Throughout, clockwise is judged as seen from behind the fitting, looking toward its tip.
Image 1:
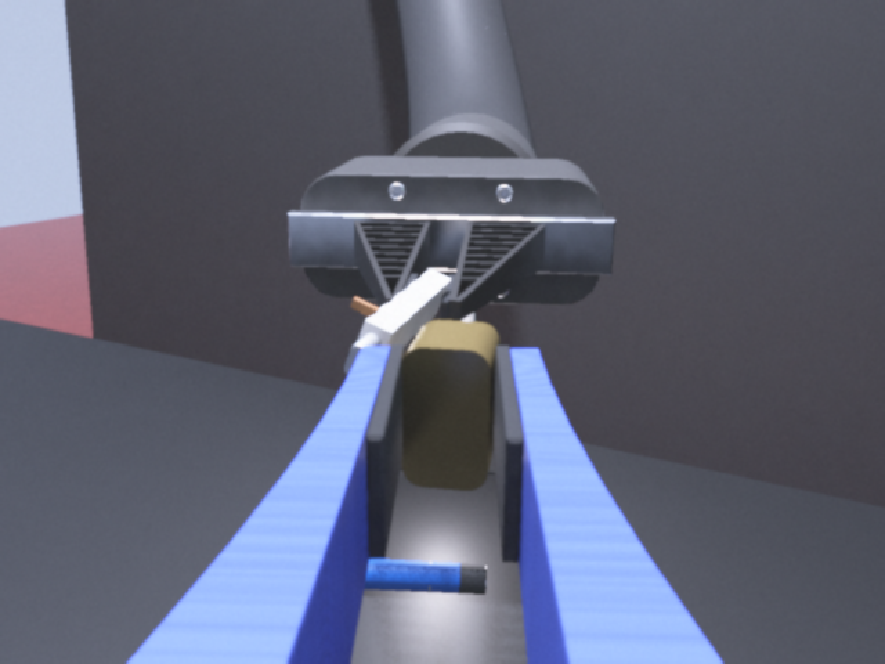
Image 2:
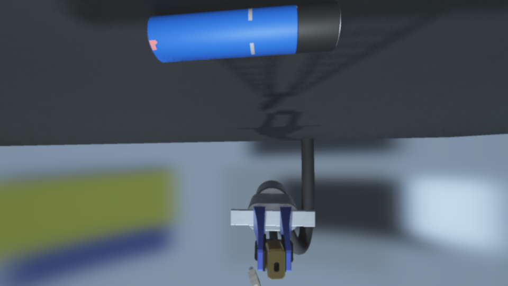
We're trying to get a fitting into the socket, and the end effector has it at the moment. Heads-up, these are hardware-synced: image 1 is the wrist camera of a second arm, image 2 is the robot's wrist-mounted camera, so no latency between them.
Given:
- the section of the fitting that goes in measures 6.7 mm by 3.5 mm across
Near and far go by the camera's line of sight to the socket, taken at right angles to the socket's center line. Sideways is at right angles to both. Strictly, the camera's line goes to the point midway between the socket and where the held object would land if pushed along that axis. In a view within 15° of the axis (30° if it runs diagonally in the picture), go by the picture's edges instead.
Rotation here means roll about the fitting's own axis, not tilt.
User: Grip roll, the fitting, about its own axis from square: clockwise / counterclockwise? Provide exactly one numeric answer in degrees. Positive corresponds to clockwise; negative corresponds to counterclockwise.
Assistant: -22

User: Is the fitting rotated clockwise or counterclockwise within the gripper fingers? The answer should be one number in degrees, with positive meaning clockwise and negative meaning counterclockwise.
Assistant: -22
